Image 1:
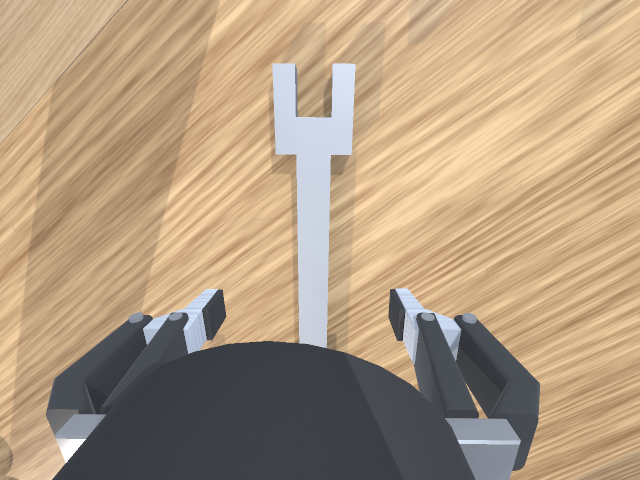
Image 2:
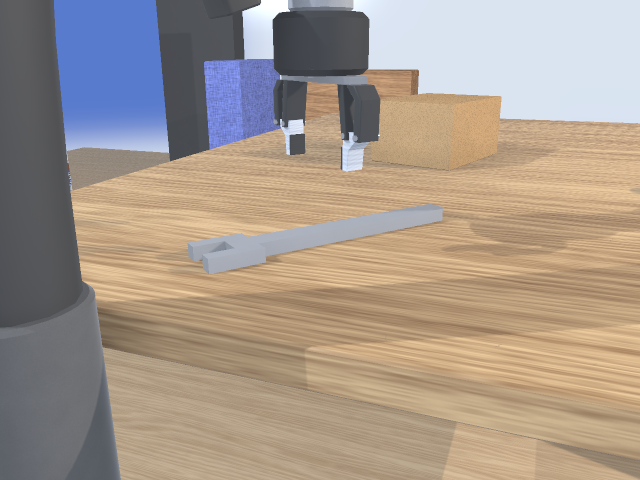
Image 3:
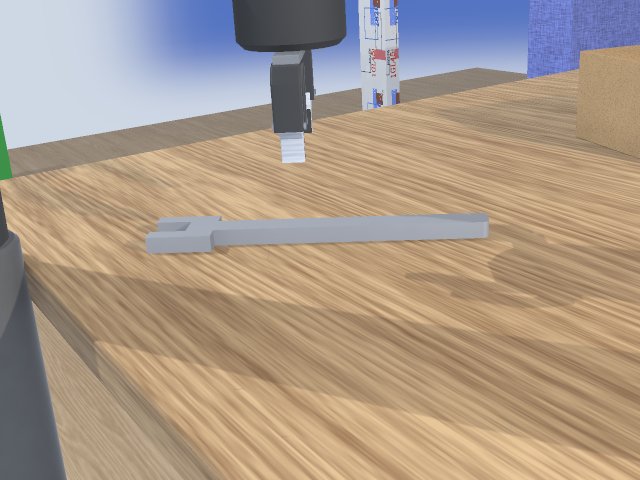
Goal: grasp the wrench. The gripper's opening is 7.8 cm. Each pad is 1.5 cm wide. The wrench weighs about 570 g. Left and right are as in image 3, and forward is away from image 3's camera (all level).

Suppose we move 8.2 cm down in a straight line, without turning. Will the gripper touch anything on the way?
Yes.
